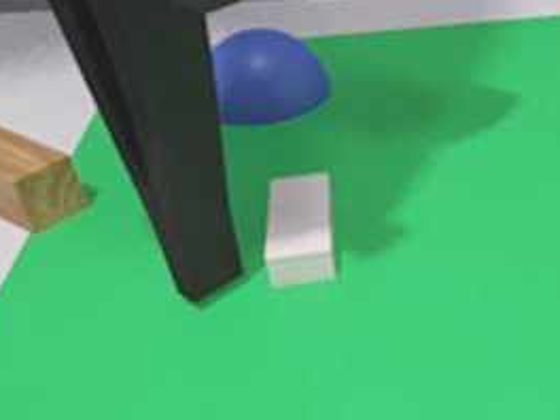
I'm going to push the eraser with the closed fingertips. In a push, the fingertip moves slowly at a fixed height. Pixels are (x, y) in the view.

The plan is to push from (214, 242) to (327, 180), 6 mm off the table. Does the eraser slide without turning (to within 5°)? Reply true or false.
false

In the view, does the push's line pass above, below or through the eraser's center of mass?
Above it

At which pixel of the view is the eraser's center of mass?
(301, 226)

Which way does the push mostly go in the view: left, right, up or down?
right
